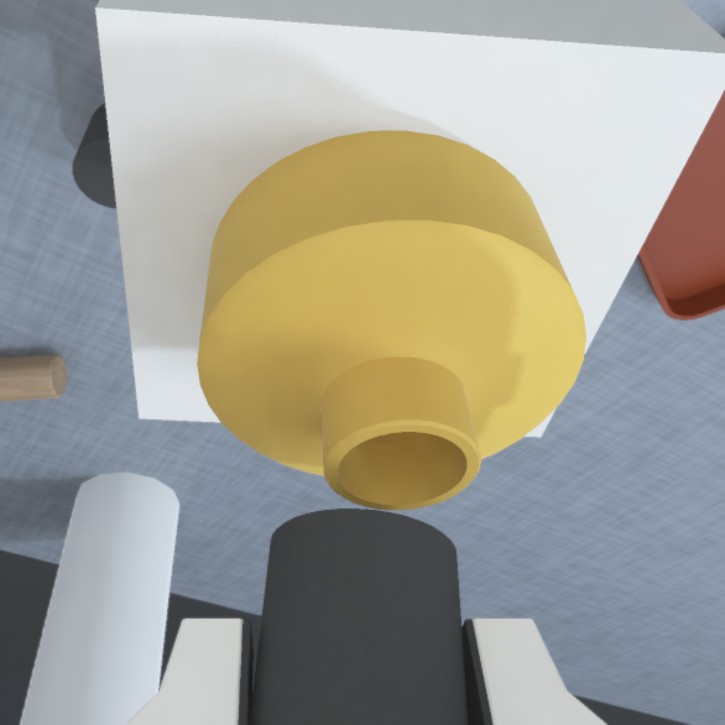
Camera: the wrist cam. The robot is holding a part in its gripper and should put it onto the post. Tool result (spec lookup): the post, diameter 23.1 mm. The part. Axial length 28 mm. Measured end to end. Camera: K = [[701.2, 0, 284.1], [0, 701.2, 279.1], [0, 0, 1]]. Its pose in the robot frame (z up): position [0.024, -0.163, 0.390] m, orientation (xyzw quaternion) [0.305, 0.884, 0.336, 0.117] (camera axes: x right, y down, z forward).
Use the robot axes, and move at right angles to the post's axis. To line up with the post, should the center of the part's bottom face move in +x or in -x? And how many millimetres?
11 mm -x
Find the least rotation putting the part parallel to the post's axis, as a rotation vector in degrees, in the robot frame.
[1, -8, 0]
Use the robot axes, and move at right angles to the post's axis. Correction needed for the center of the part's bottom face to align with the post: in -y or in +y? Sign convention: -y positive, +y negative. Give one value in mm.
5
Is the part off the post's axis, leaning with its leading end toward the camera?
yes
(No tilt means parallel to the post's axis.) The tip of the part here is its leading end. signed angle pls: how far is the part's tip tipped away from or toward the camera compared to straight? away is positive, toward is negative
-4°
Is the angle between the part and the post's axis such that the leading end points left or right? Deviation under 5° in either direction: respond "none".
right
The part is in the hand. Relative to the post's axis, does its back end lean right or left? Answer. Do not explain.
left
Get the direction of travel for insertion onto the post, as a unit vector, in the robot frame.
[0.00, 0.00, -1.00]
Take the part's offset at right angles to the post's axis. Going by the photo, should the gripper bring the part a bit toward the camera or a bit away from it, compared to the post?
A bit toward the camera, 10 mm.
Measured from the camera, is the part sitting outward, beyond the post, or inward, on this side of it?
Outward
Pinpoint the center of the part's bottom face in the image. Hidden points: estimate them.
(362, 549)
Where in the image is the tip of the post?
(402, 470)
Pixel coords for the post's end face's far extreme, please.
(404, 509)
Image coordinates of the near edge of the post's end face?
(398, 425)
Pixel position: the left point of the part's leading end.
(272, 545)
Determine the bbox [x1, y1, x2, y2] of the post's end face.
[326, 424, 477, 510]
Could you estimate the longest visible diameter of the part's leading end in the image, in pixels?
186
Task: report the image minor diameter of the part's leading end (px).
75
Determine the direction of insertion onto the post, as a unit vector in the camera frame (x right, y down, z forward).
[0.00, -0.66, 0.75]
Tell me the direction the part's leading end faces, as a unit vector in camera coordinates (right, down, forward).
[0.10, -0.73, 0.68]
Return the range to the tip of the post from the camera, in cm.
10.8 cm
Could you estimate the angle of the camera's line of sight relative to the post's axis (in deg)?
57
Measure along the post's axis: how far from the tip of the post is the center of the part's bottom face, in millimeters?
6 mm
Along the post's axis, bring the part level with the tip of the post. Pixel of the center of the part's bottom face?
(358, 510)
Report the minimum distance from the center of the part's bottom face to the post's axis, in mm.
12
